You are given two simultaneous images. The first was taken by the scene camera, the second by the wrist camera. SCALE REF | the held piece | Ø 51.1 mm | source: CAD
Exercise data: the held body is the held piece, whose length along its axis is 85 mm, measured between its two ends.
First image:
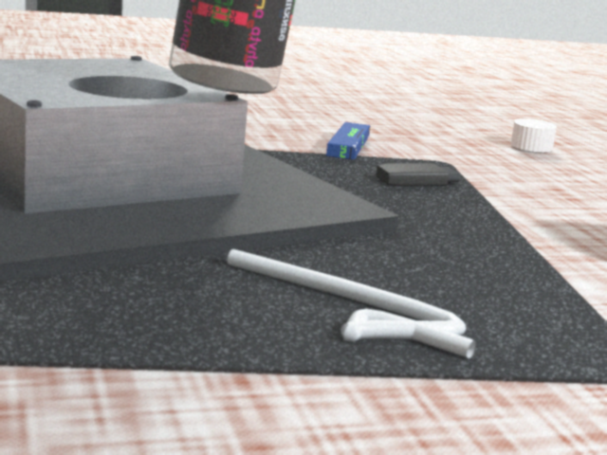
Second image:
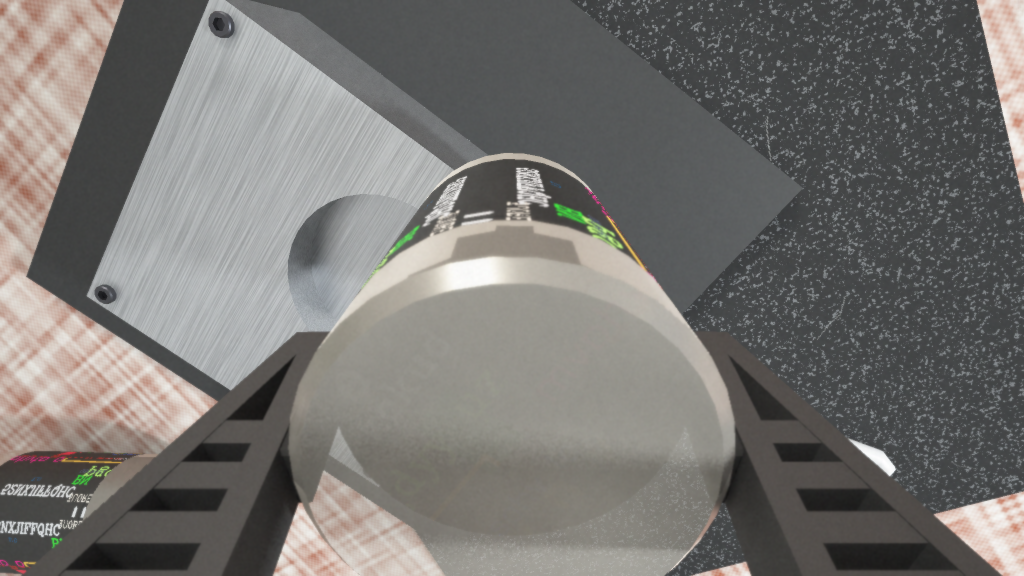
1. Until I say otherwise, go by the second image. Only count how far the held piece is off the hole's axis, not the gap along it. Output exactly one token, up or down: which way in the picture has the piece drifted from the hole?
up
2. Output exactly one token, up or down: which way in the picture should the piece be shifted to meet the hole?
down
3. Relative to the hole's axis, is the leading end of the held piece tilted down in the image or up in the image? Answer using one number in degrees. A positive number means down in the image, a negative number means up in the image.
-1
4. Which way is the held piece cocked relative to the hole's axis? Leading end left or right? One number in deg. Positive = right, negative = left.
-7
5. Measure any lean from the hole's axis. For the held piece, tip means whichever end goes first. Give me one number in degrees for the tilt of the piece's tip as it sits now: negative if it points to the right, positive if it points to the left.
+7°
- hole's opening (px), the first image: (128, 86)
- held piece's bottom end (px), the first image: (222, 78)
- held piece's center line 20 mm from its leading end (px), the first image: (230, 35)
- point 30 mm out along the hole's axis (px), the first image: (131, 21)
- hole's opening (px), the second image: (377, 287)
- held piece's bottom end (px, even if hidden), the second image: (512, 252)
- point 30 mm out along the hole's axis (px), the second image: (331, 331)
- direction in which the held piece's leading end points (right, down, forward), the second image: [0.00, -0.36, 0.93]
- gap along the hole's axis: 0.008 m
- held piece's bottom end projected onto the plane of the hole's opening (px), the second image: (515, 244)
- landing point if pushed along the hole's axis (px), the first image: (221, 95)
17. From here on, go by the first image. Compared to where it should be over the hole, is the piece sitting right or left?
right
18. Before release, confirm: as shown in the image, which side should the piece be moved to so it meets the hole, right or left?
Left
